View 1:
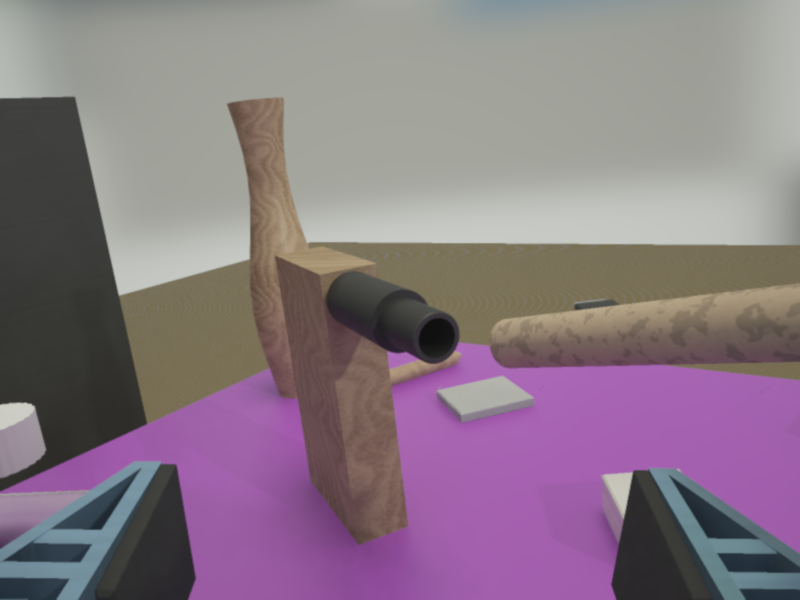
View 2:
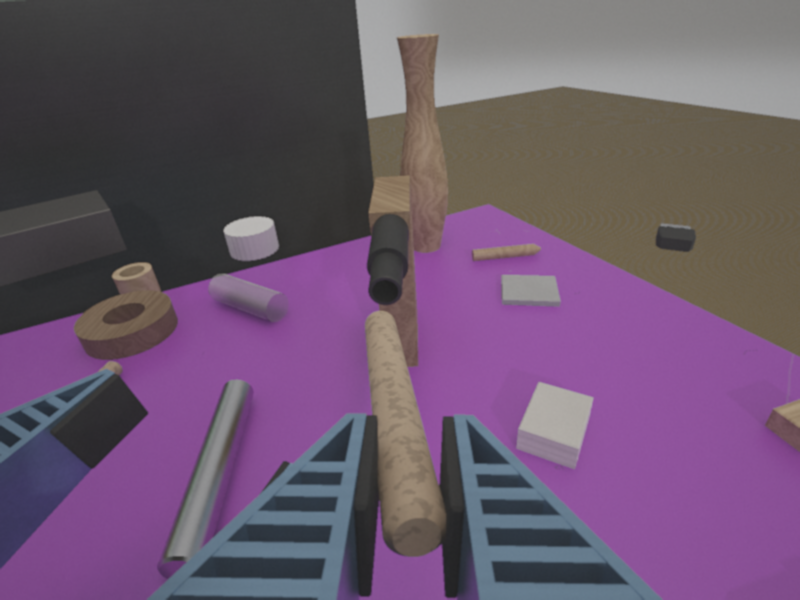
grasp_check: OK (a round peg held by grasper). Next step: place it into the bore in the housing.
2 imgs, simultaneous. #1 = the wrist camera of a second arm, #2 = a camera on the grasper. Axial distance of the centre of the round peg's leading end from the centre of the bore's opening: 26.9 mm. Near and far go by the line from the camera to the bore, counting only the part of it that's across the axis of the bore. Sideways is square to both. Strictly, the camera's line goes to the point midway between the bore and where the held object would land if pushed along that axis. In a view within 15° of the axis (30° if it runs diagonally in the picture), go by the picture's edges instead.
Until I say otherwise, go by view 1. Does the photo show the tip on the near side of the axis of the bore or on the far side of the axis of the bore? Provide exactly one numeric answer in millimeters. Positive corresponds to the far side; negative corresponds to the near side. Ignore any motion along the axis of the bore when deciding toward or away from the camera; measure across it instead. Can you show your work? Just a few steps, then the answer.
View 1: tip at (504, 343), bore at (437, 338)
View 2: tip at (379, 324), bore at (385, 291)
Let g be the gap along the axis, d the offset away from view 1's camera, and s the offset downward in view 1
s ≈ -4.4 mm
In view 1 it looks 11.7 mm out along the axis: 0.53 g + 0.85 d + 0.02 s = 11.7
In view 2 it looks -0.7 mm across the axis (right is positive): 0.91 d - 0.41 s = -0.7
Solving: g = 26.7 mm, d = -2.8 mm
So: -2.8
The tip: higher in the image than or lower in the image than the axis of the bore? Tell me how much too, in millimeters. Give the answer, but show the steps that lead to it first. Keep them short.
Tip at (504, 343), bore at (437, 338)
Gap along the axis ≈ 26.9 mm
Pushed straight in, it lands at (435, 315)
Its miss has a component of 19.9 px toward the top of the picture
Scale that way ≈ 4.5 px/mm
Offset = 19.9 / 4.5 = 4.4 mm
So: 4.4 mm higher
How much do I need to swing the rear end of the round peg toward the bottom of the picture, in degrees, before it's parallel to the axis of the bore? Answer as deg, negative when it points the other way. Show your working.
Tip at (504, 343)
50 mm back along its center line: (770, 324)
If it were straight, that would be at (745, 442)
The difference has a component of 119.2 px toward the top of the picture
At about 8.38 px/mm, that's 119.2 / 8.38 = 14.2 mm
Its rear end leans asin(14.2 / 50) = 16° that way, so its tip points toward the bottom of the picture
So: 16
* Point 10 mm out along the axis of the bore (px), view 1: (459, 348)
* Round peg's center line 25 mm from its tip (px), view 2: (386, 359)
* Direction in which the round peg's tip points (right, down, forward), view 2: [-0.12, -0.29, 0.95]
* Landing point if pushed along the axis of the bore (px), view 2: (384, 278)
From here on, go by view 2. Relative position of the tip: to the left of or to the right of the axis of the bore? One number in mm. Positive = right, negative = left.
-0.7
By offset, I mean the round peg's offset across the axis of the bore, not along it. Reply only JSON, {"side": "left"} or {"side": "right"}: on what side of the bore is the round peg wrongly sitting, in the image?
{"side": "left"}
